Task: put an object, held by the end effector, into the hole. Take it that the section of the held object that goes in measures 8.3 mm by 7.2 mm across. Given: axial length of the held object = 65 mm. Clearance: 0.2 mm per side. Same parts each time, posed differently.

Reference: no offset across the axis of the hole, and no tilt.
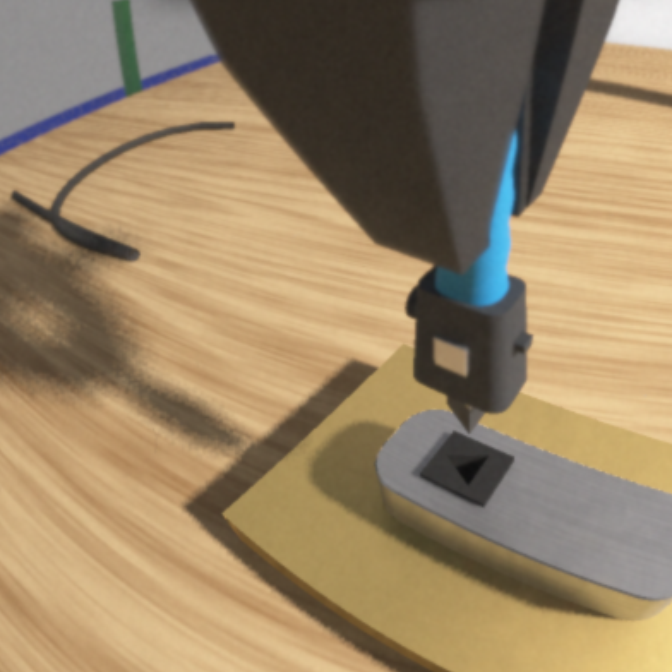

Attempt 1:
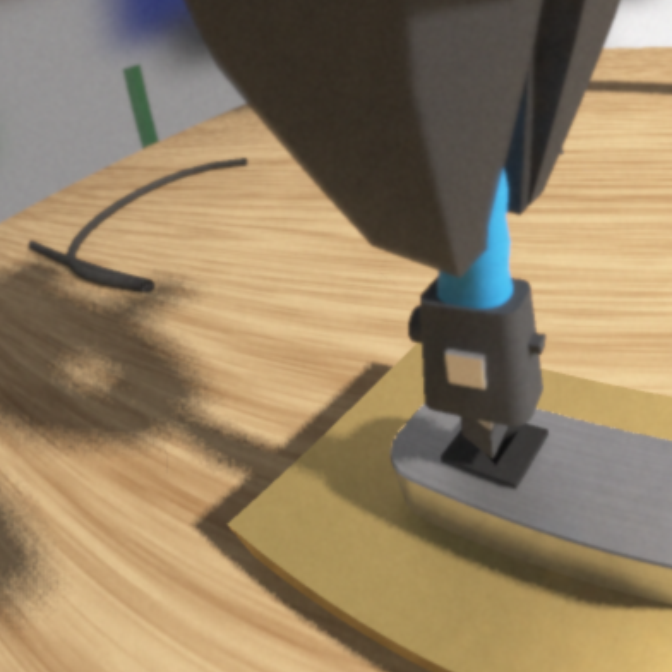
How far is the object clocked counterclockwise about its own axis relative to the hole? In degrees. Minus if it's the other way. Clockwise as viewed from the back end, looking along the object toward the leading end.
9
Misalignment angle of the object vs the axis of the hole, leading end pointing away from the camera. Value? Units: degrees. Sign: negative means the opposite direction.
-4
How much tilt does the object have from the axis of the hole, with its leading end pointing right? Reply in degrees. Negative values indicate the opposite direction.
-2

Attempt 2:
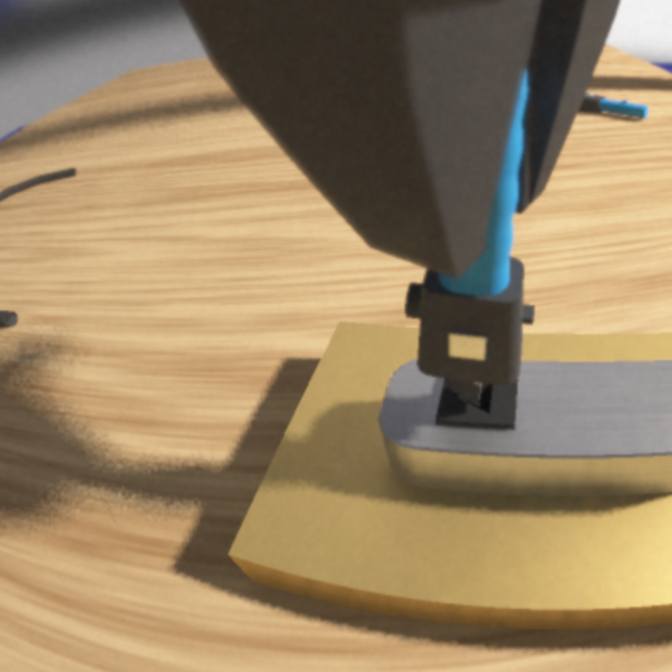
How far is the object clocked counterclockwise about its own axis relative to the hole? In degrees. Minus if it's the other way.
-1
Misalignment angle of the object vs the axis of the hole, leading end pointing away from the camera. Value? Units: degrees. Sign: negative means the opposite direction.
9
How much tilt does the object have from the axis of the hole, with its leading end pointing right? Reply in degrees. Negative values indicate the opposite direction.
-3

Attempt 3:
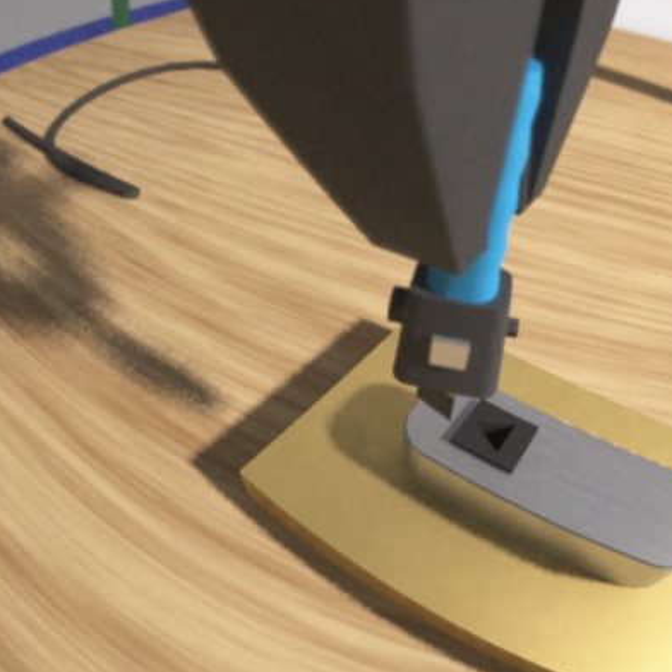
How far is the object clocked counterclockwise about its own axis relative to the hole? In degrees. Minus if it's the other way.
23
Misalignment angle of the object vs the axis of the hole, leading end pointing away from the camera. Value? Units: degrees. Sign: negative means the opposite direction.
0
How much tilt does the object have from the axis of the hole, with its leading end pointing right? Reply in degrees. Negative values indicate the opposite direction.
0

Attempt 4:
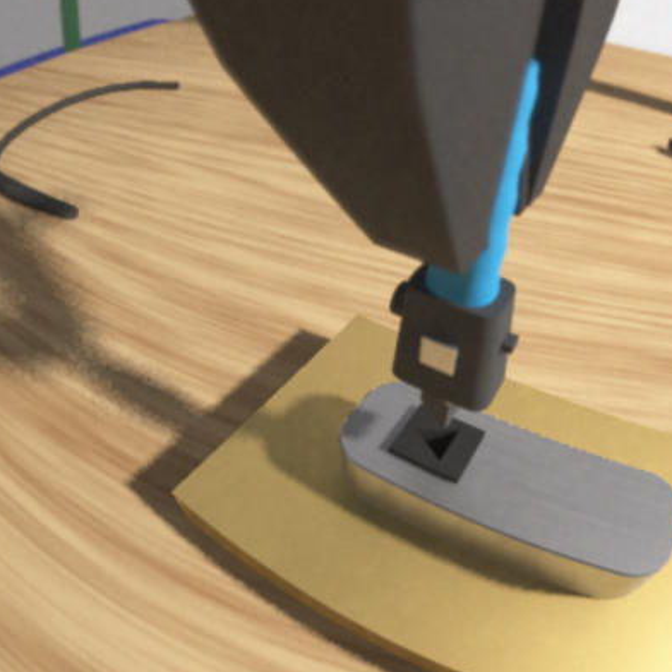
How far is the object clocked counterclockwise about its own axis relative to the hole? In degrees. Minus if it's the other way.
0
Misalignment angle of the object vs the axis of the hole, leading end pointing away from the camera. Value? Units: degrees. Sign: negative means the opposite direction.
0
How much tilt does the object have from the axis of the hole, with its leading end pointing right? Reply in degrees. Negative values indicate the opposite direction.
0

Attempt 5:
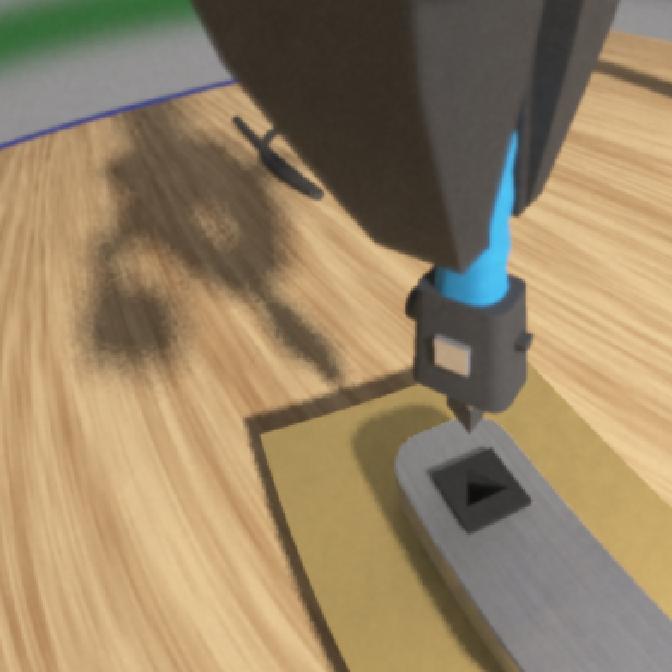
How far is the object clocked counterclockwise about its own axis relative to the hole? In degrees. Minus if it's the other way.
32
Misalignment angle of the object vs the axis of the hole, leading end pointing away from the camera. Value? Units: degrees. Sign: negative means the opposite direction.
0
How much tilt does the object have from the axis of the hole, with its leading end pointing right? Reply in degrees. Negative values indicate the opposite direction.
0

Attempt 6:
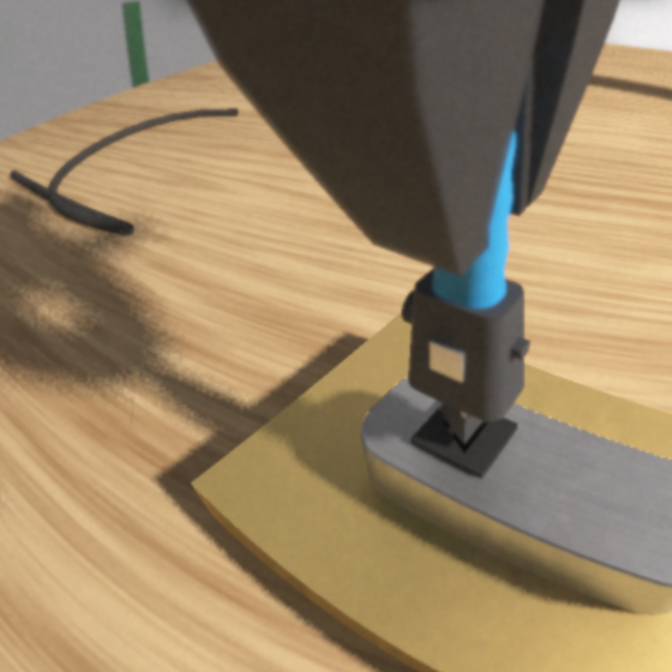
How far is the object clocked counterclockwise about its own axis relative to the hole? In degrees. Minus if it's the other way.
1
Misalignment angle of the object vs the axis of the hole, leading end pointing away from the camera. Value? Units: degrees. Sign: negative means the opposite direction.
-1
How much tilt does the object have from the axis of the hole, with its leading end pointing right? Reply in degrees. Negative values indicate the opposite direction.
0
